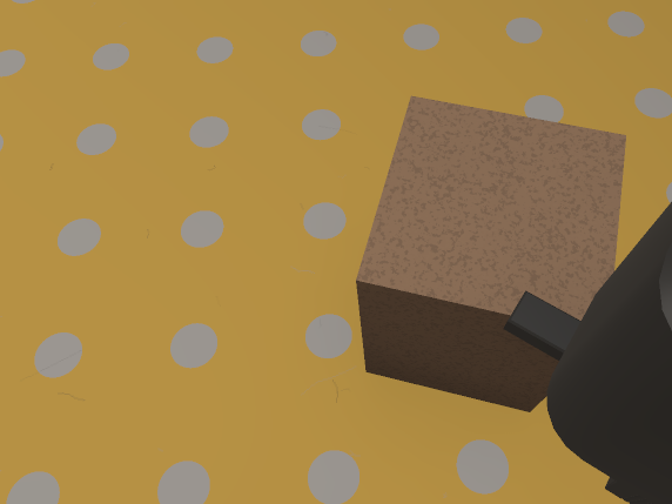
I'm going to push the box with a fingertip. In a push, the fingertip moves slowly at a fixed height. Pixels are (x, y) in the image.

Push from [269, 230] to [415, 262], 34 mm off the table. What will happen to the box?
It slides along with almost no turn.
